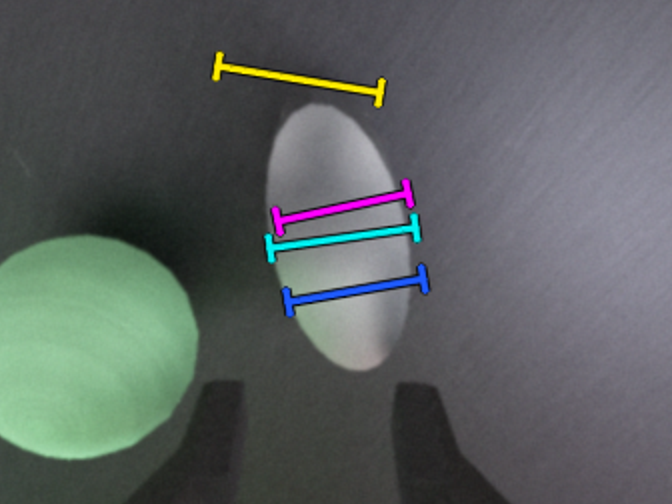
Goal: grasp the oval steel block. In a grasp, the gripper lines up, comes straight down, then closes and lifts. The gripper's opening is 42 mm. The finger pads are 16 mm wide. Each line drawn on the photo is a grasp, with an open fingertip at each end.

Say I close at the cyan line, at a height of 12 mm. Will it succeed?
Yes
